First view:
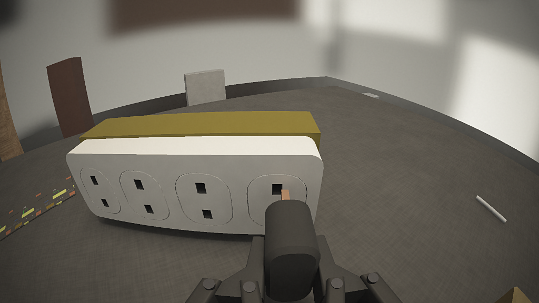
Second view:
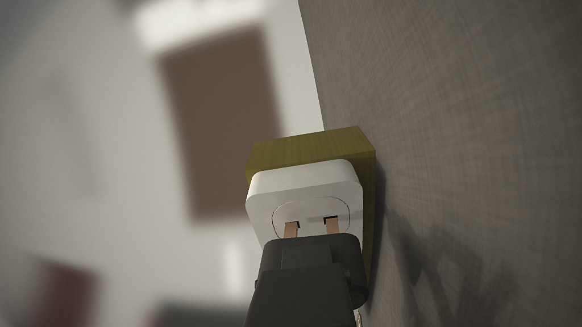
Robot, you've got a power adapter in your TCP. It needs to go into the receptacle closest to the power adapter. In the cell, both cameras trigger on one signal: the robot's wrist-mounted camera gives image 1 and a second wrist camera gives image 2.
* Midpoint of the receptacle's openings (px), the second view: (311, 222)
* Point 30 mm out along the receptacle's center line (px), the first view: (278, 243)
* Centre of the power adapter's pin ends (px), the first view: (284, 208)
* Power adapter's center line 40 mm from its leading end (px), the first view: (289, 263)
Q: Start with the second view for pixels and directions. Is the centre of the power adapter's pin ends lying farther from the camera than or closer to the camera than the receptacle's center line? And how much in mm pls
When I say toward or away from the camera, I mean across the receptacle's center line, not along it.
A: Closer, 4.2 mm
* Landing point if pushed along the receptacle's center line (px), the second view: (311, 217)
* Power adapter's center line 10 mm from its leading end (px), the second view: (311, 235)
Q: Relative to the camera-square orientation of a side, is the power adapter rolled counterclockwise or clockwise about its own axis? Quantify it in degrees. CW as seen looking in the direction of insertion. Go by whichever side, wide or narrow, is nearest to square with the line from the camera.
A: Counterclockwise, 7.1 degrees
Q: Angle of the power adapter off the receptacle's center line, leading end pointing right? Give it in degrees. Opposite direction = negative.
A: 3.4
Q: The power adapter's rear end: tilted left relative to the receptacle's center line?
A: Yes
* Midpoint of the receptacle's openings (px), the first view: (276, 203)
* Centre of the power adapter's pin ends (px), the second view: (311, 222)
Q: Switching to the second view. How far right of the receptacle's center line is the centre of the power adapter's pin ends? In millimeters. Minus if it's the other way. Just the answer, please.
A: 0.0
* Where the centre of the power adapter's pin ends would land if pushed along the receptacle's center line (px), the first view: (283, 203)
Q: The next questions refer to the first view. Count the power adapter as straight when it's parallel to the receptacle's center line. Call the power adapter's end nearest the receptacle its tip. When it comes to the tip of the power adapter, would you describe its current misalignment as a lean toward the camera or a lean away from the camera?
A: Away
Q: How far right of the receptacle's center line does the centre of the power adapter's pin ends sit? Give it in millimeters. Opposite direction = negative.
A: 4.1
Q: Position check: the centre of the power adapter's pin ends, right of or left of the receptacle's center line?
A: Right
